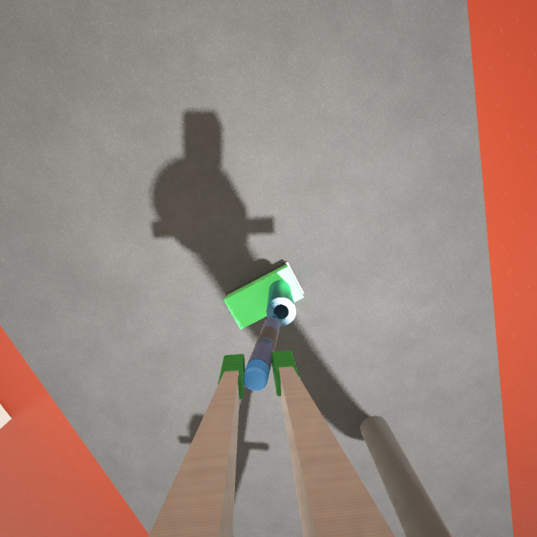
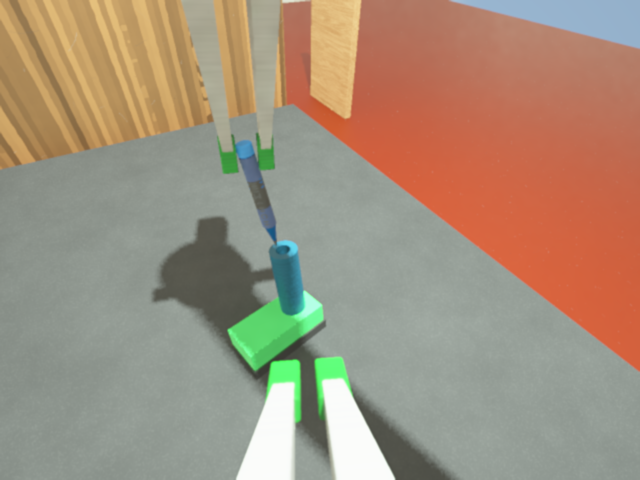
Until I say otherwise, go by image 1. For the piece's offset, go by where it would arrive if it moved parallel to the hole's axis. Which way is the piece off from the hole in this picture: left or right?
left

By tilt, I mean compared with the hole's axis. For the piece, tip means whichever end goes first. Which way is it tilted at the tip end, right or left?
right

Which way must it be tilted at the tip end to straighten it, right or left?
left
